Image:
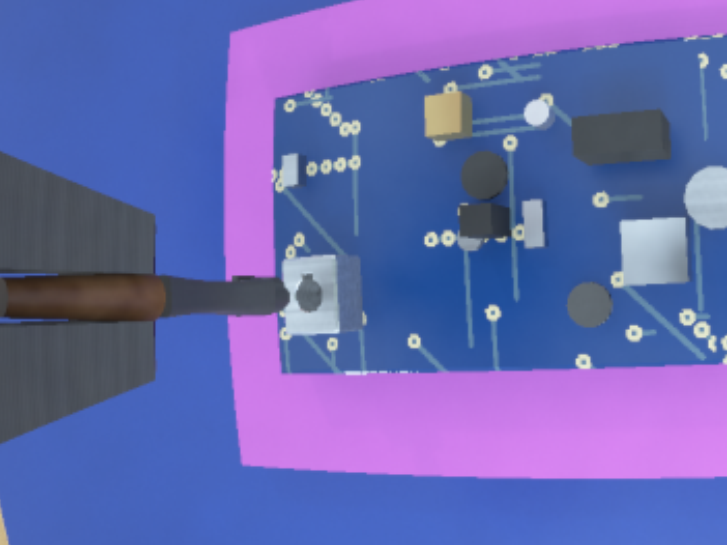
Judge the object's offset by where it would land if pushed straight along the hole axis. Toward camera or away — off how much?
1.2 mm away from the camera.
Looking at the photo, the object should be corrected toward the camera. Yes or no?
Yes
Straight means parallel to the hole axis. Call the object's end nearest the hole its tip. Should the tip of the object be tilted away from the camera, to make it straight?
Yes
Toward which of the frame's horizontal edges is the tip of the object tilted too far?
Toward the bottom edge
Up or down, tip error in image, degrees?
Down 2°
